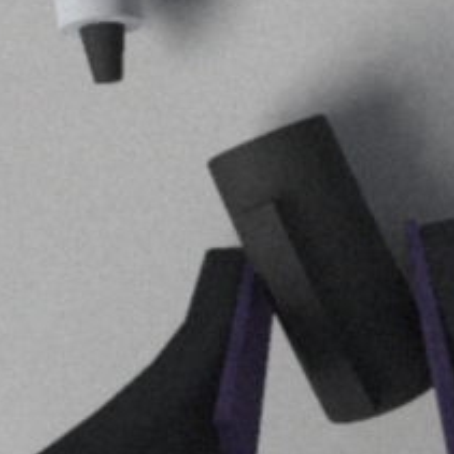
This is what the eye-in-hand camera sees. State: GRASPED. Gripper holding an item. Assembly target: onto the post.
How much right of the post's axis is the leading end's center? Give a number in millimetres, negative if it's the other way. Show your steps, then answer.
Leading end at (265,138), post at (108,81)
Gap along the axis ≈ 10.1 mm
Pushed straight on, it lands at (250,60)
Its miss has a component of 144.0 px right
Scale that way ≈ 7.93 px/mm
Offset = 144.0 / 7.93 = 18.2 mm
=> 18.2
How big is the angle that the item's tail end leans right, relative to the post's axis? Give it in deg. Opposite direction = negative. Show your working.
Leading end at (265,138)
30 mm back along its center line: (368,354)
If it were straight, that would be at (315,370)
The difference has a component of 54.6 px right
At about 8.31 px/mm, that's 54.6 / 8.31 = 6.6 mm
Its tail end leans asin(6.6 / 30) = 13° that way, so its leading end points left
=> 13
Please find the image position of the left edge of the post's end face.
(94,83)
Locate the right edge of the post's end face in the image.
(123,79)
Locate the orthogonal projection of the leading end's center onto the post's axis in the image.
(120,160)
